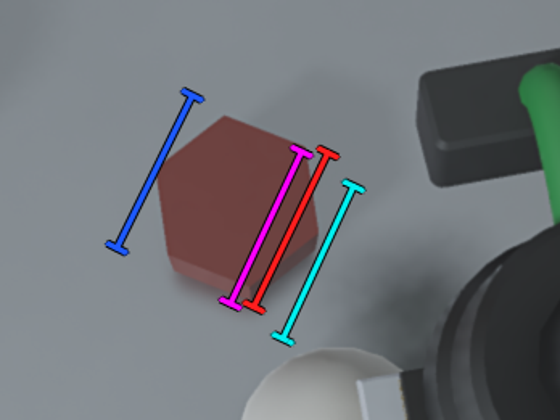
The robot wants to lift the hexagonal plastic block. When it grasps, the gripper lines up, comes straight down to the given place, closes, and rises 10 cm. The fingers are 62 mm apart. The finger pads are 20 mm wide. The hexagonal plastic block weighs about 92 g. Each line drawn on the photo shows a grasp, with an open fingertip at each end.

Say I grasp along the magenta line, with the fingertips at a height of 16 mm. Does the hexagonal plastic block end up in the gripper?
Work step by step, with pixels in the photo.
Open fingertips: (230, 303) and (301, 151)
Way in: clear.
The fingers overlap it by 25 mm from their tips.
Width at the pads: 53 mm
Once gripped, the pads press on it head-on.
Weight: about 92 g
Center of mass: (237, 210), 12 mm horizontally from the middle of where it's gripped
The pads can hold that.
Answer: Yes.
